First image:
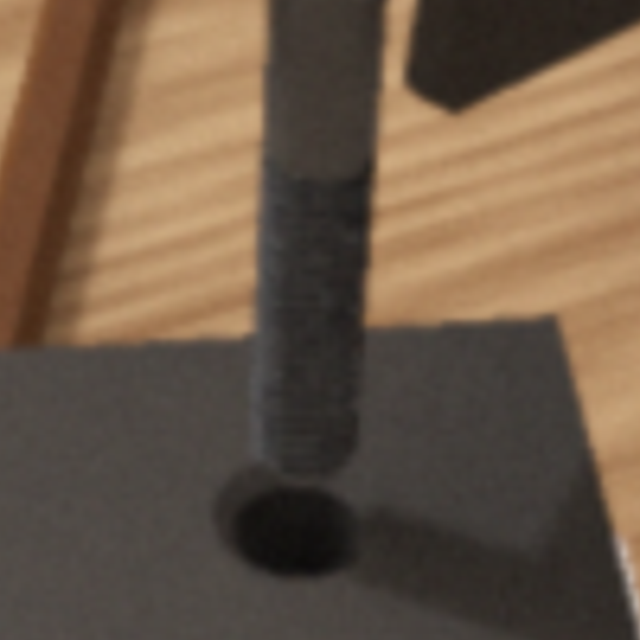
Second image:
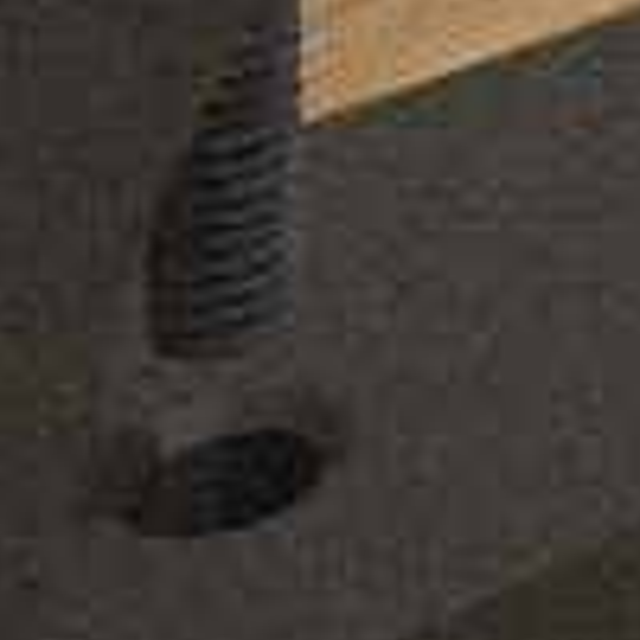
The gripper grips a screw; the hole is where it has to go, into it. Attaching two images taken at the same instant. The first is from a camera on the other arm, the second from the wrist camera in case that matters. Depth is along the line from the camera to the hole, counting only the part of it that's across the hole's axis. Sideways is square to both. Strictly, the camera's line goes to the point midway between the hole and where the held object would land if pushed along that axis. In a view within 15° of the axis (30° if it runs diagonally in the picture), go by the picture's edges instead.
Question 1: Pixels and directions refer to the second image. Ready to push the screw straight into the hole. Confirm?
Yes. It's lined up and straight, so push it straight in.
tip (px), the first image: (302, 445)
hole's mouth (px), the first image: (298, 518)
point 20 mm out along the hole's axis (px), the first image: (309, 317)
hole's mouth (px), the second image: (226, 459)
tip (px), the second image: (225, 319)
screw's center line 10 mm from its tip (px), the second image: (223, 133)
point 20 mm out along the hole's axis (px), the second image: (222, 86)
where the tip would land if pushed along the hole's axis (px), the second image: (226, 459)
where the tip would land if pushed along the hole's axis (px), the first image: (298, 518)
